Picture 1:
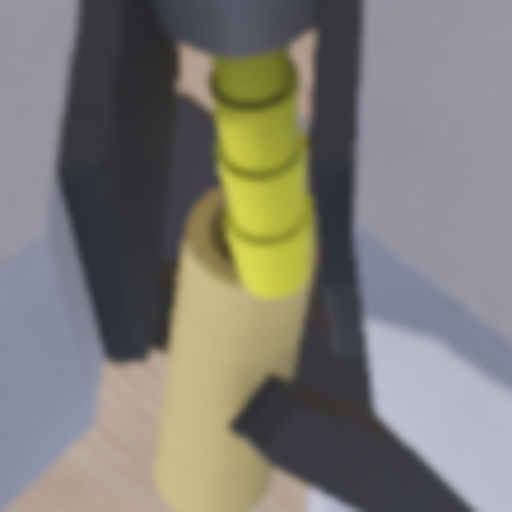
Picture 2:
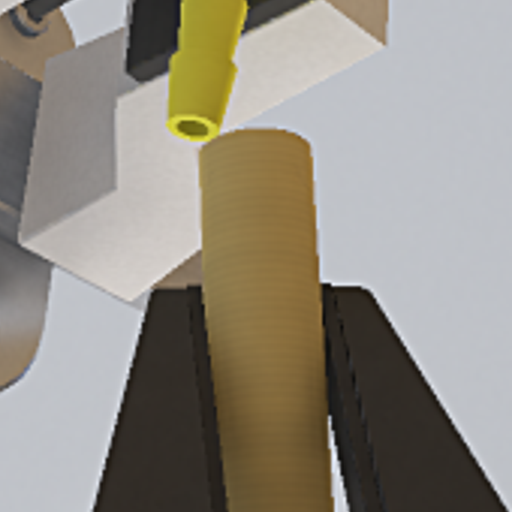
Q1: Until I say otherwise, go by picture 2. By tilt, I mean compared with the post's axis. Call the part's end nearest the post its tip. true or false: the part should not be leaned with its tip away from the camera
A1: false

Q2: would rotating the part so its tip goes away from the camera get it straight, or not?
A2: yes

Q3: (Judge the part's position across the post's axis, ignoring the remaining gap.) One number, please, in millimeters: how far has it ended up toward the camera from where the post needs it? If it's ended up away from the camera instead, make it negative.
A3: +2.4 mm

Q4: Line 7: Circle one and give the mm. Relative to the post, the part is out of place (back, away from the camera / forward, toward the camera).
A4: Forward, toward the camera, 2.4 mm

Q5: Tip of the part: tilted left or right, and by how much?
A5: Left by 11°

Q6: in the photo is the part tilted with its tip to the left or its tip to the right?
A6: left

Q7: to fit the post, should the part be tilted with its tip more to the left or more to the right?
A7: right

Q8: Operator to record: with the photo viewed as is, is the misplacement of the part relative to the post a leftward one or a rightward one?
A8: Rightward

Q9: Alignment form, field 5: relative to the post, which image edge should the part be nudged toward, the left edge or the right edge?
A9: Left edge
